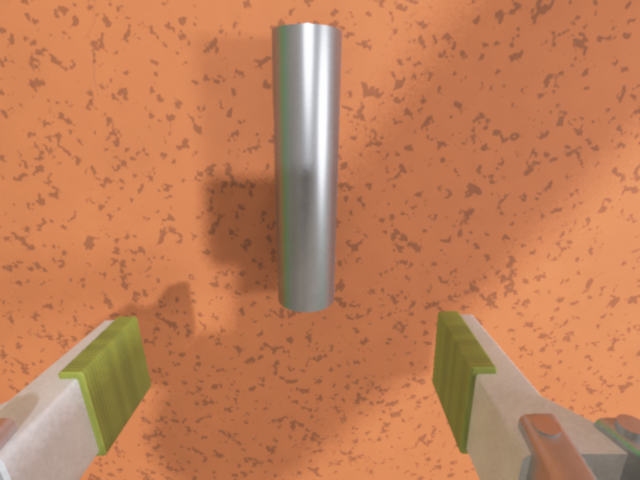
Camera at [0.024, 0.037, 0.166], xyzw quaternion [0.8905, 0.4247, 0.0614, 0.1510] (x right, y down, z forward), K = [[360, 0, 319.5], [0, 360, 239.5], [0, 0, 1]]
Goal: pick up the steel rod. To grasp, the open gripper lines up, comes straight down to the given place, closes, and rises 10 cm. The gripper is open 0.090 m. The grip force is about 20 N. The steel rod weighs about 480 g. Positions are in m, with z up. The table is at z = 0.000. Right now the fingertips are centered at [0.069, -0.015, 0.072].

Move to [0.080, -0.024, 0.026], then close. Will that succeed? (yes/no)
no
